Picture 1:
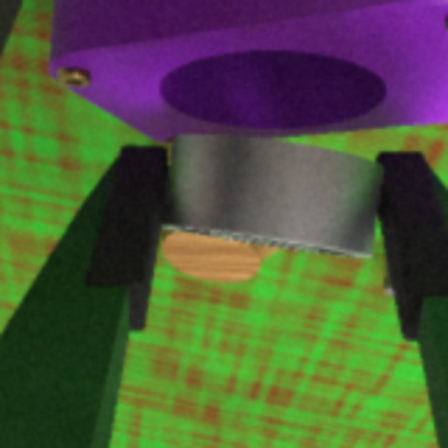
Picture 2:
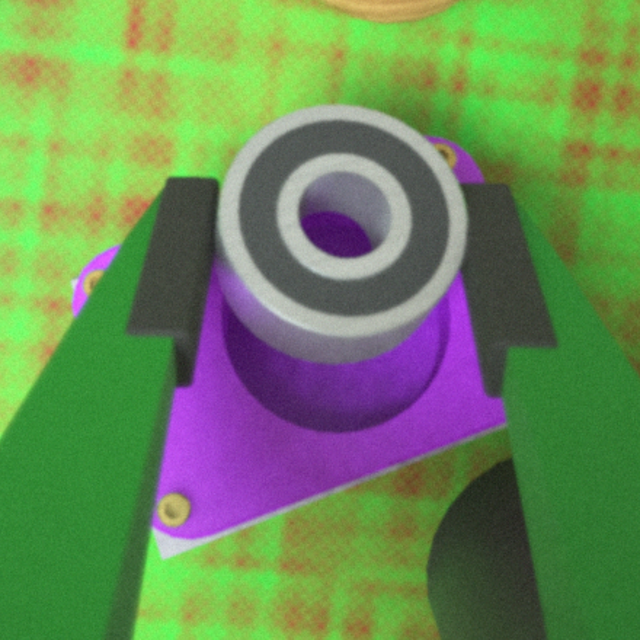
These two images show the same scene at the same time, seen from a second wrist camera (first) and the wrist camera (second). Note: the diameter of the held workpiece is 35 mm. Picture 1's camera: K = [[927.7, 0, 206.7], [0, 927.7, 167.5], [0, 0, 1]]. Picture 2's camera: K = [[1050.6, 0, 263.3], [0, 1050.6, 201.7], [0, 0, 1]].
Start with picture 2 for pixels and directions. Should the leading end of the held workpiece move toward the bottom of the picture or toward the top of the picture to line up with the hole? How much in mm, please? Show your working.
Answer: Leading end at (329, 251), hole at (335, 315)
Gap along the axis ≈ 7.5 mm
Pushed straight in, it lands at (328, 260)
Its miss has a component of 55.4 px toward the top of the picture
Scale that way ≈ 6.28 px/mm
Offset = 55.4 / 6.28 = 8.8 mm
Final answer: down, 8.8 mm

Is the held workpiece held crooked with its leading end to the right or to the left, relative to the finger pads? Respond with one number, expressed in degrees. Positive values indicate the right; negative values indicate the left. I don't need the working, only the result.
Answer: -7

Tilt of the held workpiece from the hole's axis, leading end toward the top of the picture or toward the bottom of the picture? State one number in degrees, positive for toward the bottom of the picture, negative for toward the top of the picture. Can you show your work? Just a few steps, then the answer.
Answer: Leading end at (329, 251)
10 mm back along its center line: (339, 226)
If it were straight, that would be at (331, 236)
The difference has a component of 10.6 px toward the top of the picture
At about 6.84 px/mm, that's 10.6 / 6.84 = 1.5 mm
Its tail end leans asin(1.5 / 10) = 9° that way, so its leading end points toward the bottom of the picture
Final answer: 9

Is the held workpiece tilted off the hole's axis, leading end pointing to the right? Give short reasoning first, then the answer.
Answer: Leading end at (329, 251)
10 mm back along its center line: (339, 226)
If it were straight, that would be at (331, 236)
The difference has a component of 8.9 px to the right
At about 7.02 px/mm, that's 8.9 / 7.02 = 1.3 mm
Its tail end leans asin(1.3 / 10) = 7° that way, so its leading end points to the left
Final answer: no
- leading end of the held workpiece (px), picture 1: (277, 155)
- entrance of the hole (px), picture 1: (271, 94)
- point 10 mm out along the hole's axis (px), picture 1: (270, 154)
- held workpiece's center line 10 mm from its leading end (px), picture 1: (268, 214)
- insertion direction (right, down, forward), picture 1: [0.03, -0.96, 0.27]
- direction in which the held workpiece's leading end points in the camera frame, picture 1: [0.15, -0.98, 0.10]
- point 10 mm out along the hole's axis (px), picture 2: (337, 306)
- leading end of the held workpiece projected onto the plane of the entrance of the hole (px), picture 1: (277, 112)

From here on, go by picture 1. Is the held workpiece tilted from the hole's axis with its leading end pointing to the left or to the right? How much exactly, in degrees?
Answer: right, 7°

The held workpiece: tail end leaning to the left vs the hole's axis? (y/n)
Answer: yes
